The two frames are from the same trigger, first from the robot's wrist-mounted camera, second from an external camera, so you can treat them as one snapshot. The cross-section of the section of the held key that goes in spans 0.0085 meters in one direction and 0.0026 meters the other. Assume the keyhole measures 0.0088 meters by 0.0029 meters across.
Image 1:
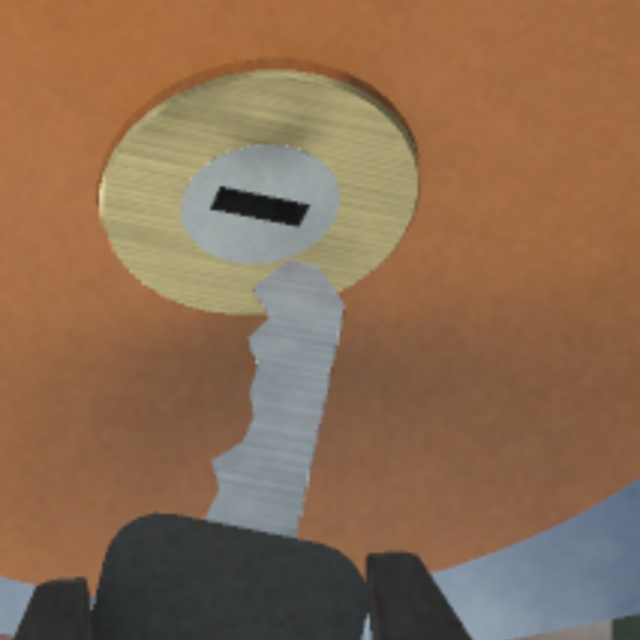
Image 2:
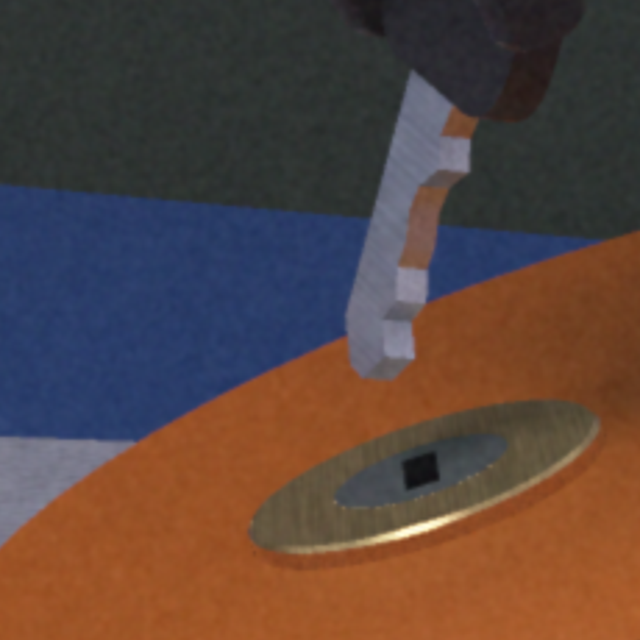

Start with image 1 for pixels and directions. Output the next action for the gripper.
Tilt the held key's rear end 19 deg right and 27 deg to the near side, pivoting on its tip. Roll it 22 deg clockwise, as seen from its rear end. Move the held key 3.2 mm left. Then push it straight in.
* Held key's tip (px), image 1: [303, 266]
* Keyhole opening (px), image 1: [260, 206]
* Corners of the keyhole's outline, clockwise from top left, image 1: [219, 185], [310, 204], [299, 226], [209, 208]
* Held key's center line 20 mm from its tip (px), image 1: [256, 487]
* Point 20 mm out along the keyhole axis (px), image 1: [279, 375]
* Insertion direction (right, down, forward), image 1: [-0.05, -0.85, 0.52]
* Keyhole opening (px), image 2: [420, 471]
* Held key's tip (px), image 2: [371, 372]
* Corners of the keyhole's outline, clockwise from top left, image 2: [401, 461], [435, 450], [440, 480], [405, 492]
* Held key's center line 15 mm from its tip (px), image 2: [419, 195]
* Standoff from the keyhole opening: 8.2 mm
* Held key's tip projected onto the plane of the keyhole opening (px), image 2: [401, 467]
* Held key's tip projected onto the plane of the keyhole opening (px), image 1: [294, 200]
